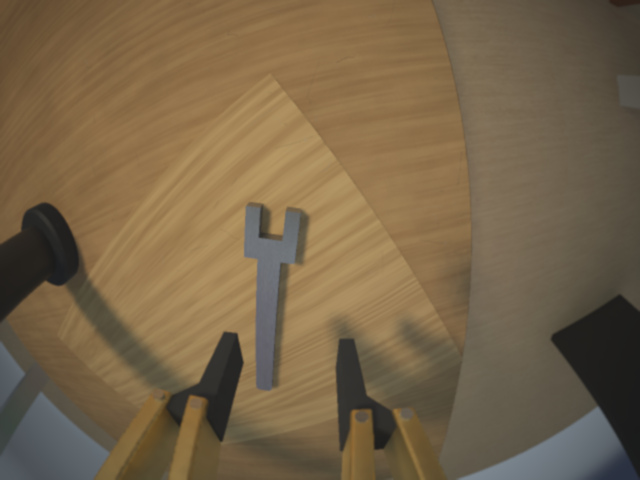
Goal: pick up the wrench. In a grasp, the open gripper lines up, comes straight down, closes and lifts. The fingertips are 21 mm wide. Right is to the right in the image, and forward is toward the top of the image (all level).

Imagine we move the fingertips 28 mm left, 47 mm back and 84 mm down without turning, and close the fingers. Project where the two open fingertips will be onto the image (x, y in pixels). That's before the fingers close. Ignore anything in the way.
(241, 311) and (294, 314)

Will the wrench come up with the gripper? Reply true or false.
true

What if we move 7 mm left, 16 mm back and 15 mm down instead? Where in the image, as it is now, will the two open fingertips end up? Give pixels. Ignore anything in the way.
(240, 347) and (322, 353)

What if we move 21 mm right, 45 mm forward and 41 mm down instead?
(290, 224) and (378, 228)
